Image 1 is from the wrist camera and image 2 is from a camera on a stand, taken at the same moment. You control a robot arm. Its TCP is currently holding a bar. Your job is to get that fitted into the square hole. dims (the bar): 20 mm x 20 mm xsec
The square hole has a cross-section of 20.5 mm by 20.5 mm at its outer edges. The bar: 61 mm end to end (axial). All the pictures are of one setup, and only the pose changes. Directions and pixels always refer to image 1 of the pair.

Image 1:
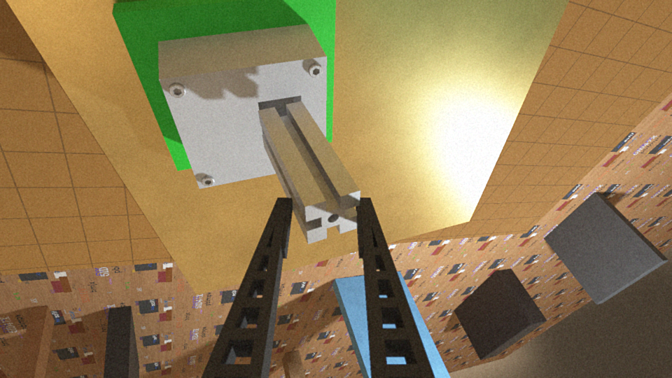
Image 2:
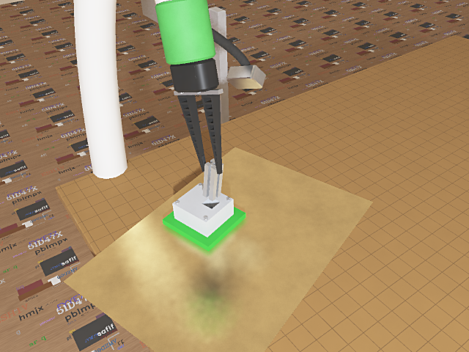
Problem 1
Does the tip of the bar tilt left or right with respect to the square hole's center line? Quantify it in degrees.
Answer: Left, 5.8°
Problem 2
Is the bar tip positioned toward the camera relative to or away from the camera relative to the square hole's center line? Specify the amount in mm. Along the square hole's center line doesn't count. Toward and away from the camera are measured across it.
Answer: Toward, 4.6 mm
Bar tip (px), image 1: (282, 124)
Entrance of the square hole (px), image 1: (281, 116)
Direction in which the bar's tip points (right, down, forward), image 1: [-0.38, -0.66, 0.64]

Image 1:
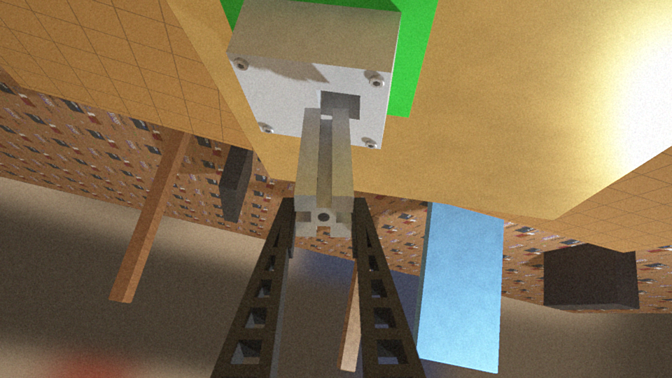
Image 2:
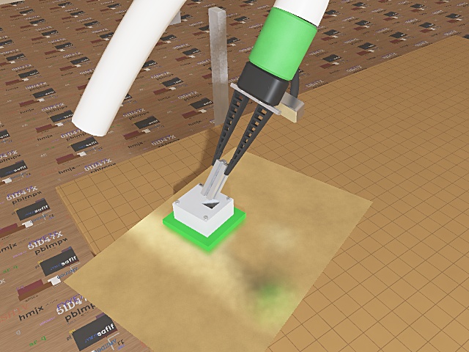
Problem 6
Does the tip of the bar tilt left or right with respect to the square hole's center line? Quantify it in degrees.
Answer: Left, 6.0°
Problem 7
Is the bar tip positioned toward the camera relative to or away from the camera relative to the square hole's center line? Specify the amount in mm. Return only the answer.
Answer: Away, 1.5 mm
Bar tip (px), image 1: (326, 127)
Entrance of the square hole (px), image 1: (338, 105)
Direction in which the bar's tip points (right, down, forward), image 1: [0.00, -0.65, 0.76]

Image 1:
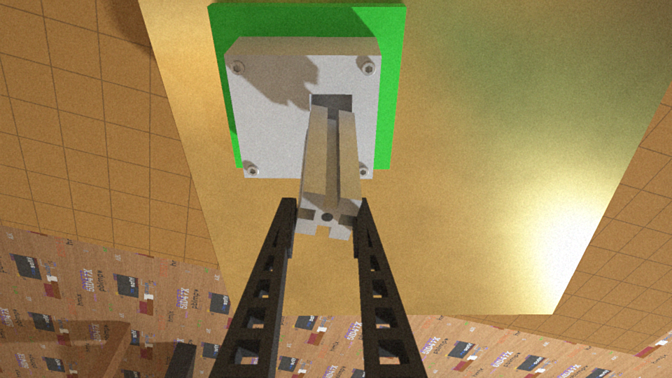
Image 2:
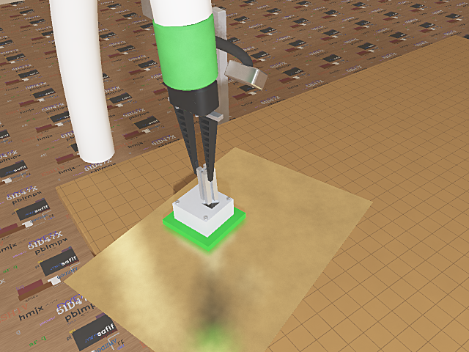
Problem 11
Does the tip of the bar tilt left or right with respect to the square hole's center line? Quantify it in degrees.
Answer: Left, 1.1°
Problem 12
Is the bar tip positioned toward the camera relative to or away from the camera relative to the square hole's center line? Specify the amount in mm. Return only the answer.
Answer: Away, 2.2 mm
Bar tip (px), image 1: (328, 127)
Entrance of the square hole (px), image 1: (330, 114)
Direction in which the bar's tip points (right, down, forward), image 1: [0.00, -0.65, 0.76]

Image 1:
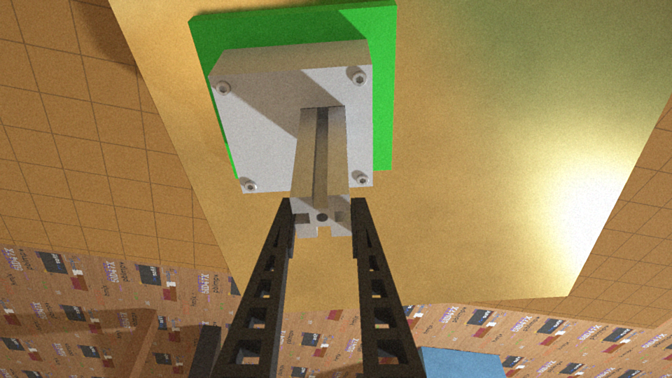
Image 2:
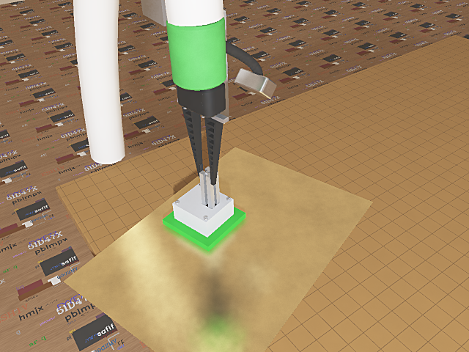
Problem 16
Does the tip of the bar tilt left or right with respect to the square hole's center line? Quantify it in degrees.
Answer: Left, 0.2°
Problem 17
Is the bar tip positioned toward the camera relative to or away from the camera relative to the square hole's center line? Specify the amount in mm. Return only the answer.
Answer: 0.0 mm
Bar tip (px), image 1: (324, 127)
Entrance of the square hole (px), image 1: (324, 126)
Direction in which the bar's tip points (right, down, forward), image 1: [0.00, -0.66, 0.75]

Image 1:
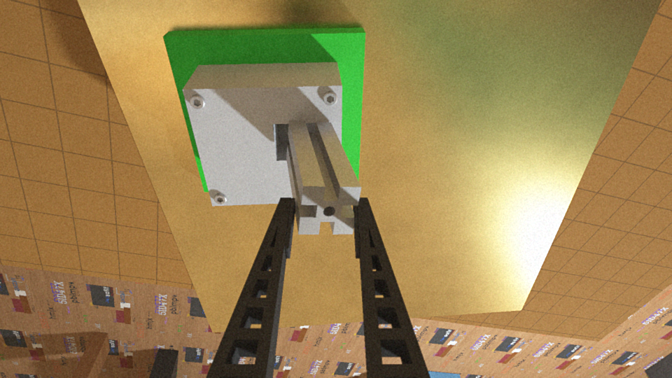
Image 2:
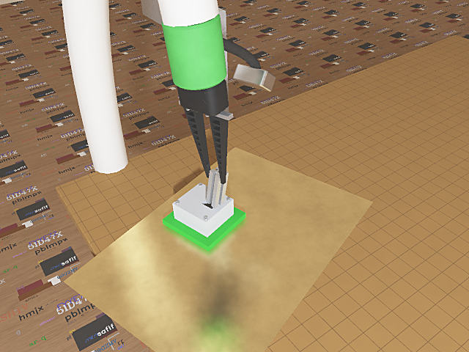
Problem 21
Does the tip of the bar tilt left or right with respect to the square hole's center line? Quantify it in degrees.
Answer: Left, 6.2°
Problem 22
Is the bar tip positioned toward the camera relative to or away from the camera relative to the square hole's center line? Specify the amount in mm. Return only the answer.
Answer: Toward, 2.5 mm
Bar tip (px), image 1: (308, 140)
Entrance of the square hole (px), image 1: (295, 142)
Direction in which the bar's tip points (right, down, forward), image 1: [-0.17, -0.53, 0.83]
